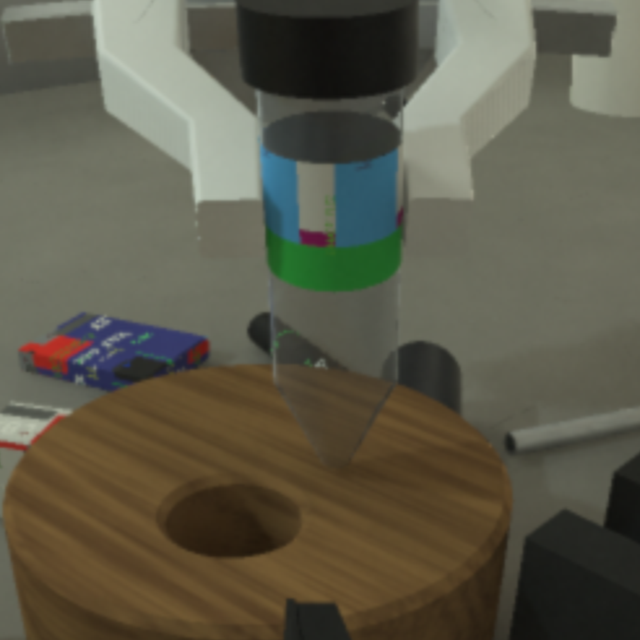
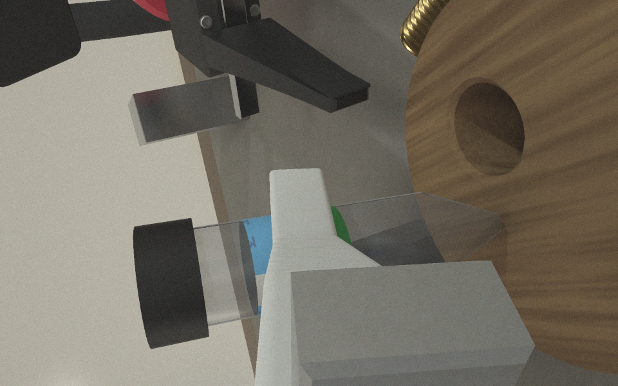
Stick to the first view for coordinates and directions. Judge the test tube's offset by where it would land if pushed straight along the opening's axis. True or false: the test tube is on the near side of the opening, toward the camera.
False
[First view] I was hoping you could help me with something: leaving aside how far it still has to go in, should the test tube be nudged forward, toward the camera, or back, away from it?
forward
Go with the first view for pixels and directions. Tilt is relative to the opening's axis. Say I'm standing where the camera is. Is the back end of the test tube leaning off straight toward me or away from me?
Toward
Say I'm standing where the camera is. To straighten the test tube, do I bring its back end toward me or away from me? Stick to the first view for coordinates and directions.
Away
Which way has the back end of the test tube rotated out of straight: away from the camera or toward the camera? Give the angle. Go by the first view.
Toward the camera, 10°
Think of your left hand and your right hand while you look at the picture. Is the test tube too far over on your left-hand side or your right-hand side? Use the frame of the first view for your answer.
It's too far over on the right-hand side.
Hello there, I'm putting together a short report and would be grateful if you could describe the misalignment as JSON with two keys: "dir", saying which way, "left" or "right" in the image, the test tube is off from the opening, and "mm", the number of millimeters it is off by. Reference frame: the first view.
{"dir": "right", "mm": 17}
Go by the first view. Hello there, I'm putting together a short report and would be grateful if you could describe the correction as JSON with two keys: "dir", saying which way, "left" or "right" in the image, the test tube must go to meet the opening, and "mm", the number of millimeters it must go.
{"dir": "left", "mm": 17}
